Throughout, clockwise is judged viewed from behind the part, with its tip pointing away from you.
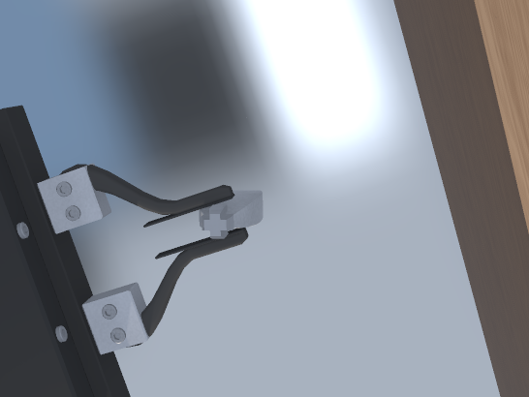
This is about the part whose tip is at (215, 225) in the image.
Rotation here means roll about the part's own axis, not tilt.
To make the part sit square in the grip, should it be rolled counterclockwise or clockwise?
clockwise
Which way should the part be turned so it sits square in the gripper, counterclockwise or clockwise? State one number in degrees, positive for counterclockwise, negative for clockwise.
-17.9
